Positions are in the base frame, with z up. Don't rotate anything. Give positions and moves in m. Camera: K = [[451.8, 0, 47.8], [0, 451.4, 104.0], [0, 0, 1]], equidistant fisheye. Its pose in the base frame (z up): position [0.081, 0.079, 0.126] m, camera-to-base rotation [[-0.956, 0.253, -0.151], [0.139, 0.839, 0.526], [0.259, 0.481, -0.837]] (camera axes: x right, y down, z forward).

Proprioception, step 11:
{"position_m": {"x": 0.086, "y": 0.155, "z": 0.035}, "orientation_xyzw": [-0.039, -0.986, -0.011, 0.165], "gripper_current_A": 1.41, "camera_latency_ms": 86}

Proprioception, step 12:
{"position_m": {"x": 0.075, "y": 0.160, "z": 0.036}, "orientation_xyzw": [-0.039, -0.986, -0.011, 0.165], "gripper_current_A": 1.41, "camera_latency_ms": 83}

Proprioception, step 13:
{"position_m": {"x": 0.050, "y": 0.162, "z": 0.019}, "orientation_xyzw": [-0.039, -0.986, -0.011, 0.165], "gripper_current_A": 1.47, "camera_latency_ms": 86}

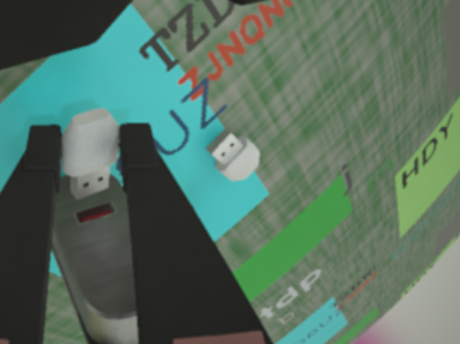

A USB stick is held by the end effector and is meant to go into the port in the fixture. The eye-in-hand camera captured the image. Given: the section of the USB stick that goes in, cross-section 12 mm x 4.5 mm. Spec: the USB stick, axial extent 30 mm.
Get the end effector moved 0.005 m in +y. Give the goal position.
{"x": 0.050, "y": 0.167, "z": 0.019}
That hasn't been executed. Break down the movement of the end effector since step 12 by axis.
{"x": -0.025, "y": 0.002, "z": -0.017}
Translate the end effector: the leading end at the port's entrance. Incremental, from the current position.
{"x": 0.000, "y": 0.007, "z": 0.004}
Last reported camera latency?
86 ms
